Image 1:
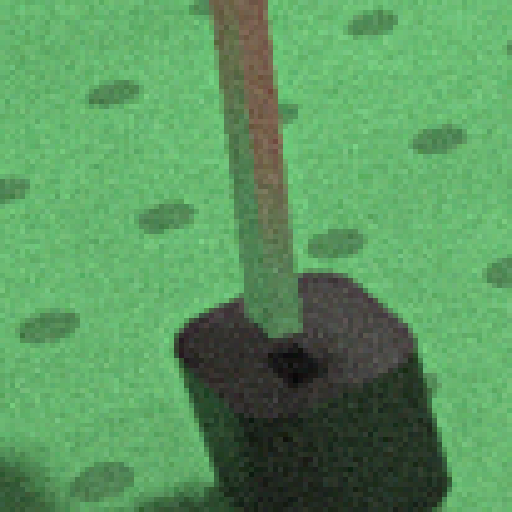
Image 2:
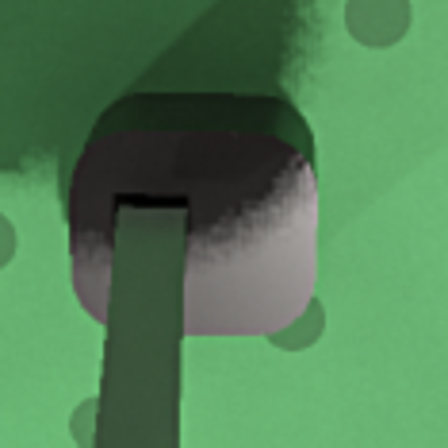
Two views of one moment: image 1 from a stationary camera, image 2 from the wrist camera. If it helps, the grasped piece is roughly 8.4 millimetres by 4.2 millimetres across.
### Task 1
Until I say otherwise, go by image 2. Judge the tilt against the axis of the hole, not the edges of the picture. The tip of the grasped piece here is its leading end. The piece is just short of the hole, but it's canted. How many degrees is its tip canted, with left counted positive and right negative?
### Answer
+4.9°

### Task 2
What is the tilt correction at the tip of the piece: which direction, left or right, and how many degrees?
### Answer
Right, 4.9°

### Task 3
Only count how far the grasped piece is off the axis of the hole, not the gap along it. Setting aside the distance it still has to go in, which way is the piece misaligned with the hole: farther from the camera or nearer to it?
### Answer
Nearer

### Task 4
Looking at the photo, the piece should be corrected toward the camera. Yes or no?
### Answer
No

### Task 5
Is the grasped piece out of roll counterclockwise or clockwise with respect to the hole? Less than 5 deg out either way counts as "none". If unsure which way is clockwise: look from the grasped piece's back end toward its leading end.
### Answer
none

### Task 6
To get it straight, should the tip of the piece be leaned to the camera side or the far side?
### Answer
Lean it 9.6° to the far side.
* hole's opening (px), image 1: (294, 365)
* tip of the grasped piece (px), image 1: (274, 322)
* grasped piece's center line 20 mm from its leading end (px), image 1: (258, 178)
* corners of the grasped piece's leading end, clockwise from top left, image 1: (245, 314), (275, 307), (302, 330), (272, 338)
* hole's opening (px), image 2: (151, 214)
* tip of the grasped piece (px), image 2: (152, 223)
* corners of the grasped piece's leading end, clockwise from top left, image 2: (118, 207), (186, 209), (186, 239), (117, 238)
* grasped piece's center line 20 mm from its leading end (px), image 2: (147, 301)
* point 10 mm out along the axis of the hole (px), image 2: (145, 236)
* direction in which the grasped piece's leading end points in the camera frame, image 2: [-0.04, -0.42, 0.91]
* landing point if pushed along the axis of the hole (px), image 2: (156, 209)
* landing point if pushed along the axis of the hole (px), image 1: (287, 365)
